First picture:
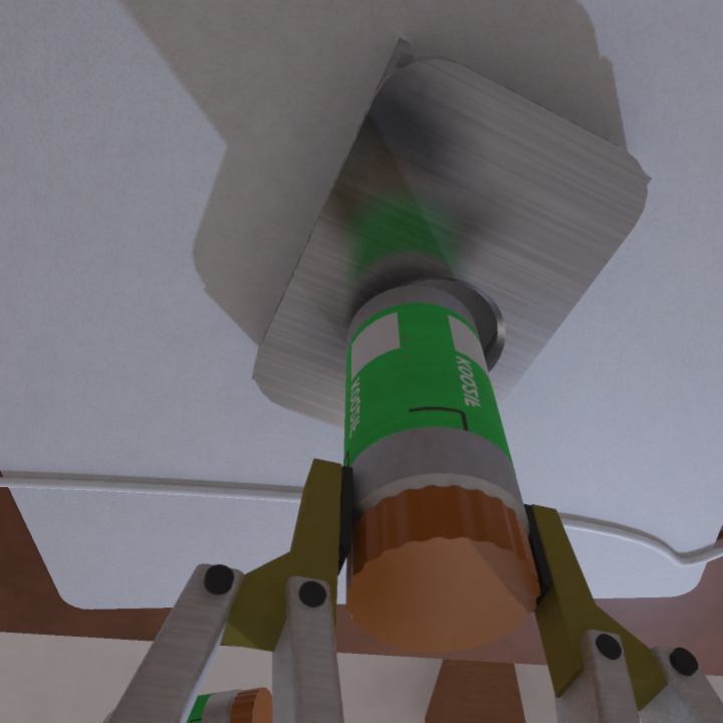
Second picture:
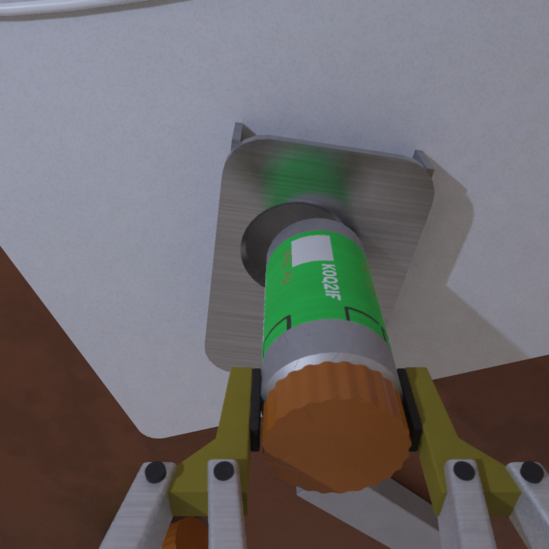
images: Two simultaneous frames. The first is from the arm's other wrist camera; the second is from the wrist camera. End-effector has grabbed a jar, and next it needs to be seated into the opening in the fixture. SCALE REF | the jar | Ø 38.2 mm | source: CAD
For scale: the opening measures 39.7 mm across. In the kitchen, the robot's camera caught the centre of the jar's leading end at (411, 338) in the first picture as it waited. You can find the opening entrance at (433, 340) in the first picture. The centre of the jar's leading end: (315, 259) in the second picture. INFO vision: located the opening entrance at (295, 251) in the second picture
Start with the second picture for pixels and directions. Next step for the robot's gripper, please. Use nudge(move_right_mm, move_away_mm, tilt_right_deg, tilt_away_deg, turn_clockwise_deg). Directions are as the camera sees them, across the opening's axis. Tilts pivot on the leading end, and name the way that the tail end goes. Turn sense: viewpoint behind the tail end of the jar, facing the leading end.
nudge(-7.4, -2.1, 0, 1, 0)
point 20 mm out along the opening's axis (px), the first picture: (439, 380)
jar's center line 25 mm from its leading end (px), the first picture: (417, 391)
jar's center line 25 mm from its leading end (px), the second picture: (319, 297)
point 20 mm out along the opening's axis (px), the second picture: (297, 281)
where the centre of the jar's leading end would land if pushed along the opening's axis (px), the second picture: (314, 254)
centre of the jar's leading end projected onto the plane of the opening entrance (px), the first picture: (410, 331)
